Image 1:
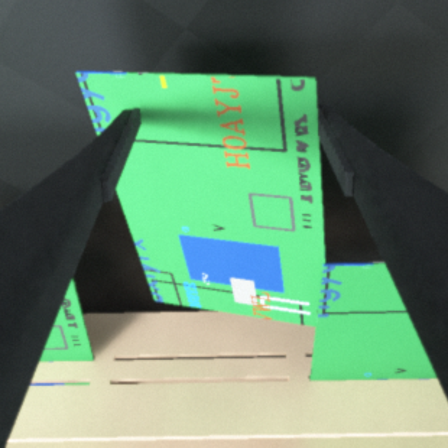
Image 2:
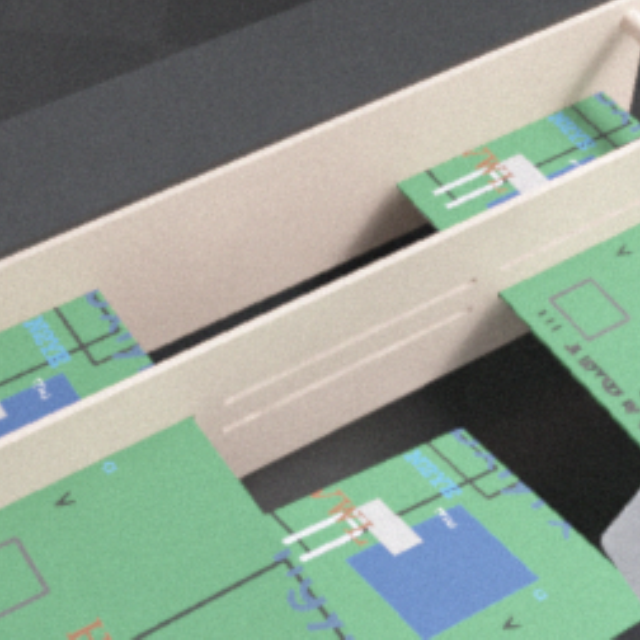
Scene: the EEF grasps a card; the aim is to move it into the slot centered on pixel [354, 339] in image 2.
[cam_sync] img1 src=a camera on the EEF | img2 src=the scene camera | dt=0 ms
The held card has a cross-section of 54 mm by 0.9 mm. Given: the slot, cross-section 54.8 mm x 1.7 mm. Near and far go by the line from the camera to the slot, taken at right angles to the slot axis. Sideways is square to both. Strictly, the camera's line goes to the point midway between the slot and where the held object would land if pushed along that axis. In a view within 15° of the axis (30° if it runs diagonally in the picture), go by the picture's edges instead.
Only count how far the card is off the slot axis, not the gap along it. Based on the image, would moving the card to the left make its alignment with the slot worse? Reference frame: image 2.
Yes
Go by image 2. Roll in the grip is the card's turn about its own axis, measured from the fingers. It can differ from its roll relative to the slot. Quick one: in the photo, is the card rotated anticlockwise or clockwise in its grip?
It's rotated clockwise in its grip.
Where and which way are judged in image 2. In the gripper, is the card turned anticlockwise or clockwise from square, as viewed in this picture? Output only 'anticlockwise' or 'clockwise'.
clockwise
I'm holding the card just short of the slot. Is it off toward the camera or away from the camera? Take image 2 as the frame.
It's off away from the camera.
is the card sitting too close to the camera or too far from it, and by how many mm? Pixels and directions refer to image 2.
too far from the camera, 3 mm
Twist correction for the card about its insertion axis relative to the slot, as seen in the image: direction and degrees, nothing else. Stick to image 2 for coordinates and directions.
counterclockwise 16°
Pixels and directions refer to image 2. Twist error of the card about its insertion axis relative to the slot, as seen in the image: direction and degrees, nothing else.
clockwise 16°
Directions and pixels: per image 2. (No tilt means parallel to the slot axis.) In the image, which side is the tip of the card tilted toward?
Left
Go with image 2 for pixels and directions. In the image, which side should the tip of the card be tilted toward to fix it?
Right
